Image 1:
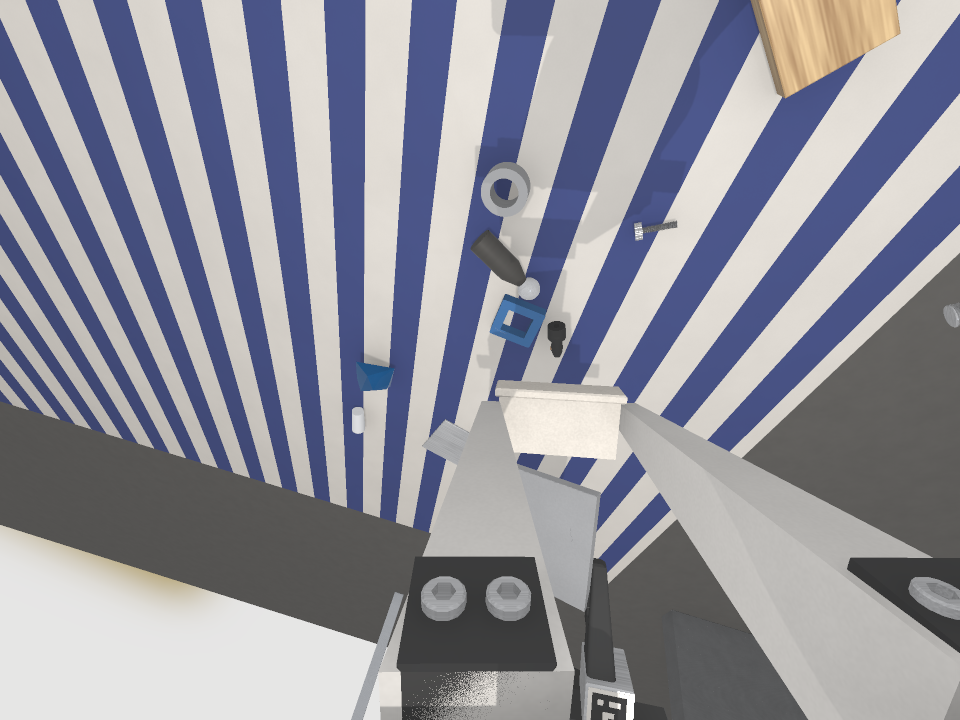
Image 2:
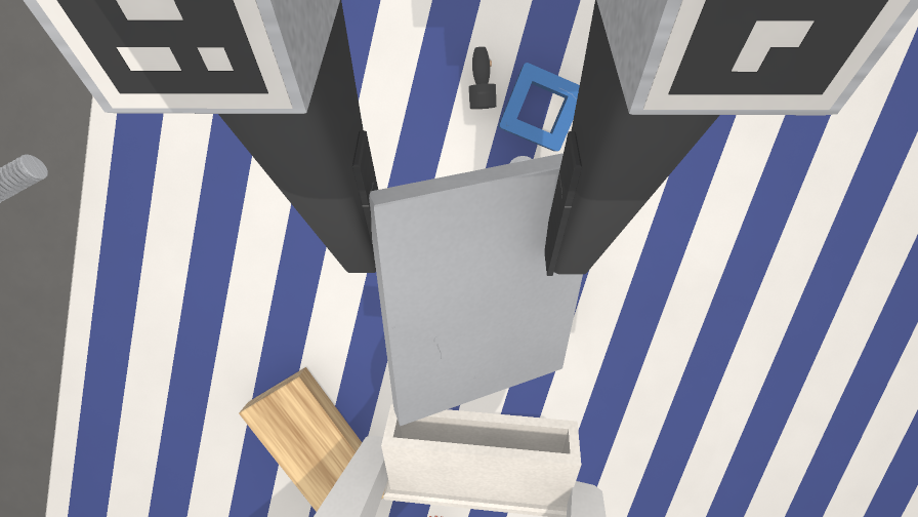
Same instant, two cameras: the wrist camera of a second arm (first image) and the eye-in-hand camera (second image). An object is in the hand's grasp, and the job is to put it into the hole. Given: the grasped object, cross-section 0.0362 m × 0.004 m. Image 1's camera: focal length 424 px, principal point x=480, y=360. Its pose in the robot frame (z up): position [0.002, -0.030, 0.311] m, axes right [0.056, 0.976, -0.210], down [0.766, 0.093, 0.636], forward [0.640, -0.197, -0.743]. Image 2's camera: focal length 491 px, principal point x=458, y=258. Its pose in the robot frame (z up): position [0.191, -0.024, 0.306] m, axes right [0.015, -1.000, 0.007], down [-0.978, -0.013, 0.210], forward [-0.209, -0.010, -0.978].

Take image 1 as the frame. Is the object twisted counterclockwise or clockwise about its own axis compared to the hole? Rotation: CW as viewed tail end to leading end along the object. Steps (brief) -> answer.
Across its leading end, its midline runs from x=512, y=464 to x=599, y=494
Matched to the hole, that would run from x=506, y=474 to x=601, y=482
So it's rolled about 28° counterclockwise
So: counterclockwise

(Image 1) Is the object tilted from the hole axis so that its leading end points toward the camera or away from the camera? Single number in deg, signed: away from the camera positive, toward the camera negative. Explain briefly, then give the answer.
Leading end at x=553, y=478
30 mm back along its center line: x=547, y=546
If it were straight, that would be at x=548, y=548
The difference has a component of 1.8 px away from the camera
At about 1.54 px/mm, that's 1.8 / 1.54 = 1.2 mm
Its tail end leans asin(1.2 / 30) = 2° that way, so its leading end points toward the camera
So: -2

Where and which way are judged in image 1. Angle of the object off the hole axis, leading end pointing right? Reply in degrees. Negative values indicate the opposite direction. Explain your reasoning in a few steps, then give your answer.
Leading end at x=553, y=478
30 mm back along its center line: x=547, y=546
If it were straight, that would be at x=548, y=548
The difference has a component of 0.8 px left
At about 2.55 px/mm, that's 0.8 / 2.55 = 0.3 mm
Its tail end leans asin(0.3 / 30) = 1° that way, so its leading end points right
So: 1

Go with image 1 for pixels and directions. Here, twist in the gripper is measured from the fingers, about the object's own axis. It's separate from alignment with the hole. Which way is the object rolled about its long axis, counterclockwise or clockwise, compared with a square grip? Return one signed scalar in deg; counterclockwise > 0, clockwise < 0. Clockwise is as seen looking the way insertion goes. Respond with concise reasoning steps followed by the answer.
Across its leading end, its midline runs from x=512, y=464 to x=599, y=494
Square in the fingers, that would run from x=506, y=472 to x=601, y=484
So it's rolled about 24° counterclockwise
So: 24

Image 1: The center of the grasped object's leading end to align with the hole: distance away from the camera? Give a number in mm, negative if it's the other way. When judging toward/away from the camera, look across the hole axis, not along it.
-2.5

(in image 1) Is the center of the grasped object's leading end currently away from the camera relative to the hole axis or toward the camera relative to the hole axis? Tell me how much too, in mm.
2.5 mm away

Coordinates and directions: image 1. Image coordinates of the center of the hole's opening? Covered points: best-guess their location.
x=554, y=449

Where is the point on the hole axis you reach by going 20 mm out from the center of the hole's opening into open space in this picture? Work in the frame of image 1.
x=551, y=498

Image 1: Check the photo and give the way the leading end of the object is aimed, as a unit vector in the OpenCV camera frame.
[0.03, -0.97, -0.24]

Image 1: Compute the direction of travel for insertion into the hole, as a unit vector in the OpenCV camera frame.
[0.03, -0.98, -0.20]

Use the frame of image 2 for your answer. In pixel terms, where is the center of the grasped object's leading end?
x=481, y=389

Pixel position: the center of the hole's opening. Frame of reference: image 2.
x=481, y=433

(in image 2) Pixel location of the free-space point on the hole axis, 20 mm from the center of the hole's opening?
x=483, y=378

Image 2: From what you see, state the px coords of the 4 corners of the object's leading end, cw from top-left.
x=394, y=410, x=552, y=356, x=562, y=369, x=400, y=426

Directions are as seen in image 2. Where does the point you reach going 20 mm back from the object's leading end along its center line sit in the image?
x=485, y=320

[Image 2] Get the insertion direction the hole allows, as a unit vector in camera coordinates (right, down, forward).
[0.00, 0.76, 0.65]

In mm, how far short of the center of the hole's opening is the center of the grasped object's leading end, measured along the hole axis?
12.9 mm

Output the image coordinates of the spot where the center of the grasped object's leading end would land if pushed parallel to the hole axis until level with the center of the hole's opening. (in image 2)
x=480, y=422

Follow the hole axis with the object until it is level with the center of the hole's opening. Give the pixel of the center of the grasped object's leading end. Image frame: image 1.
x=555, y=447
